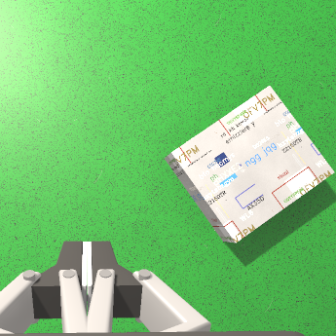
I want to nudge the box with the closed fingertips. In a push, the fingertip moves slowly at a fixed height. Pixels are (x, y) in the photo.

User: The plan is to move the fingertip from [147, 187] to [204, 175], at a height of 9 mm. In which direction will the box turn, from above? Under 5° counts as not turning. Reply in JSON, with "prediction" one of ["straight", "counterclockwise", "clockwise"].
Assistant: {"prediction": "straight"}

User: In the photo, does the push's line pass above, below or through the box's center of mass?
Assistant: Through it

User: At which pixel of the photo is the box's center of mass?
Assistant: [245, 165]

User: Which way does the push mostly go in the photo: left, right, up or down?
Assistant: right
